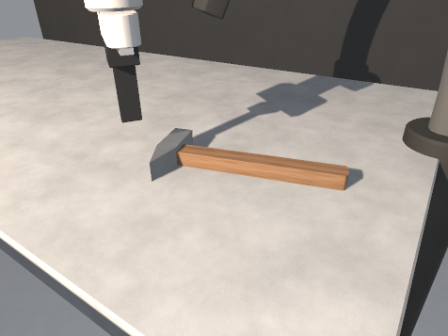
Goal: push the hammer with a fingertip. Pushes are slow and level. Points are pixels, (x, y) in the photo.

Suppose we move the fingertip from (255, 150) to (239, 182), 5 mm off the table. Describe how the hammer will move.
It slides, and turns clockwise by about 30° (seen from above).
